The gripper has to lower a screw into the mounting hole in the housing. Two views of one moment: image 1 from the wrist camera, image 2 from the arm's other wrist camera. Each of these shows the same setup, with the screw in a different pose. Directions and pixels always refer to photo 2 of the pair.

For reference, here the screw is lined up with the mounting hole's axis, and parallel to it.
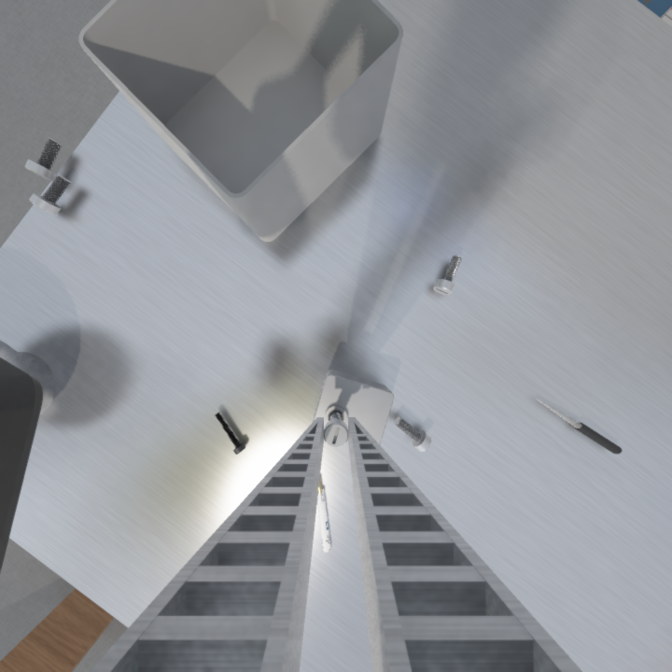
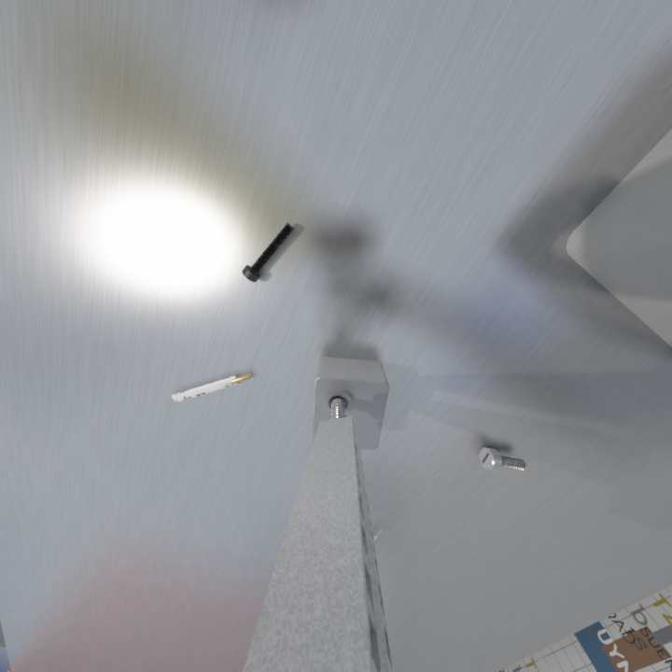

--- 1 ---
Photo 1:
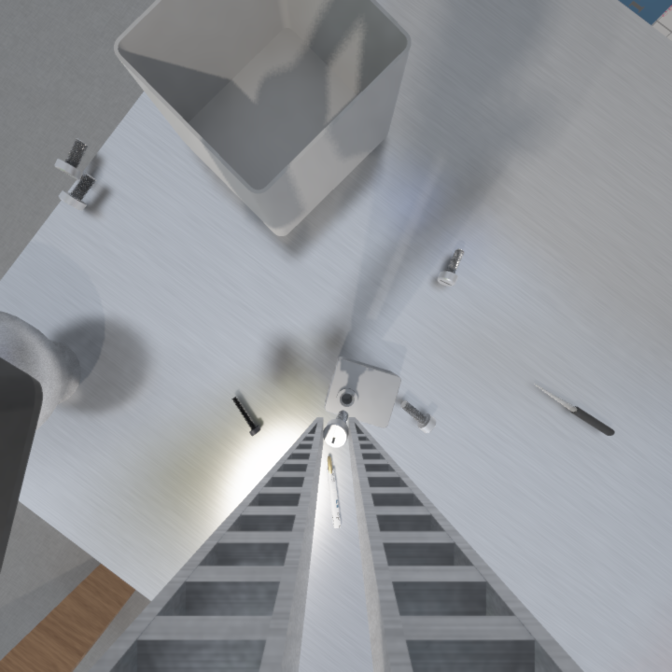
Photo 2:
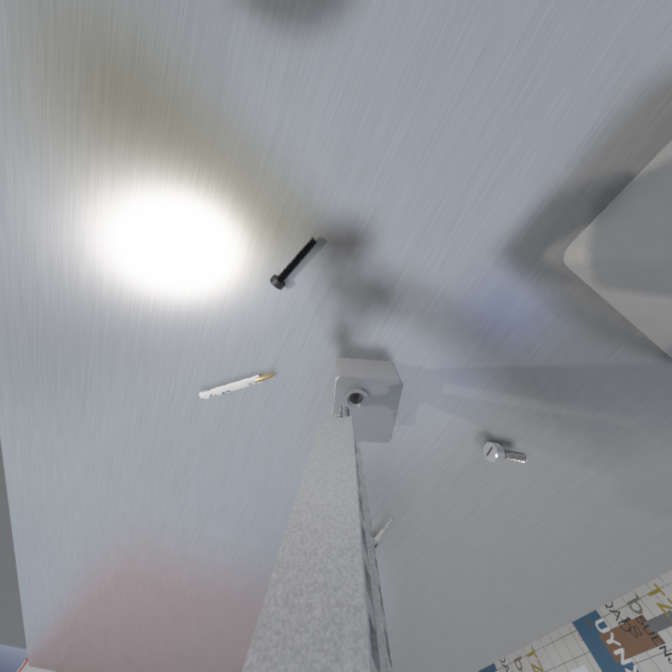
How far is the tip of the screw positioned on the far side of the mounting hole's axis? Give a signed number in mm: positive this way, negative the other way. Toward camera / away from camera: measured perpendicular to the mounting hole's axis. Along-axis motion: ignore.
-2.0
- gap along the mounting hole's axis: 12.6 mm

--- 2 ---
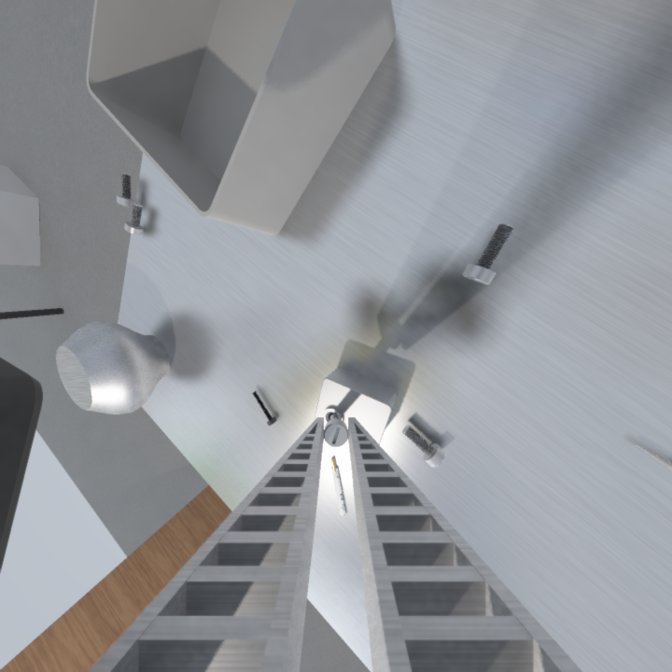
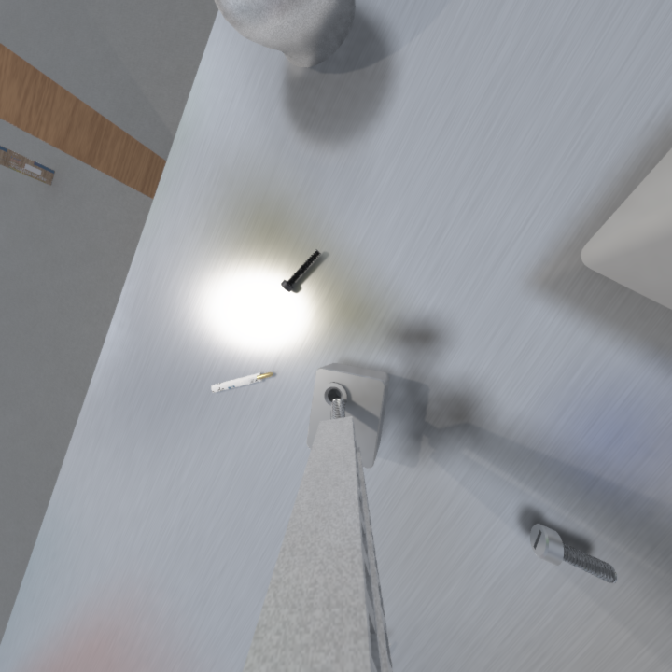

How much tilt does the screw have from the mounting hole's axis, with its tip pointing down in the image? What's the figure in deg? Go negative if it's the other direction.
-22

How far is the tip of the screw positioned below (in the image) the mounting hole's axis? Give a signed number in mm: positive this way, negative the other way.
3.4
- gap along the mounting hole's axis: 1.8 mm

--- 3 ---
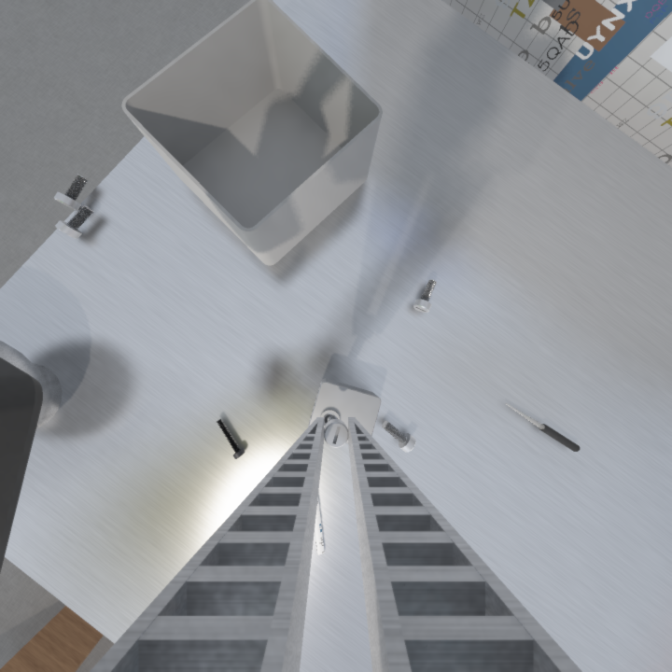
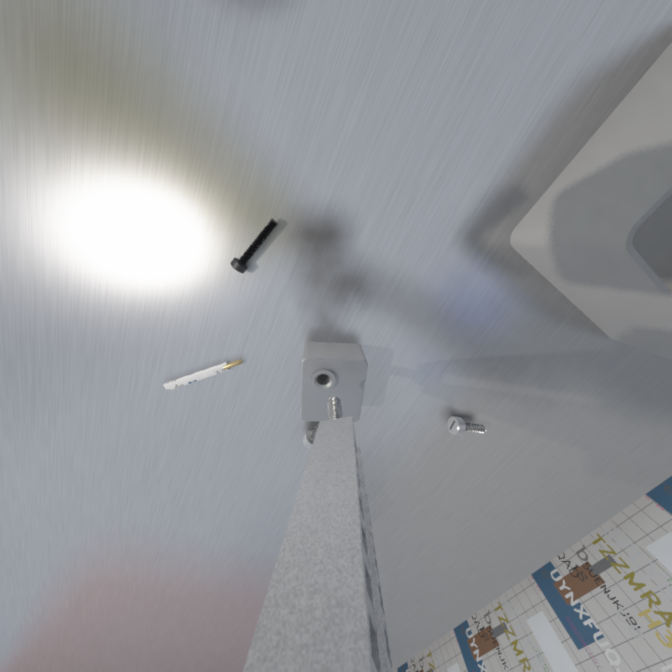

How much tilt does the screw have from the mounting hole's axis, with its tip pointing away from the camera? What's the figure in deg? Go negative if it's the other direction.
-3

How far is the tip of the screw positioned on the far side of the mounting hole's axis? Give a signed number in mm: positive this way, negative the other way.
0.7
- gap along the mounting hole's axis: 20.1 mm
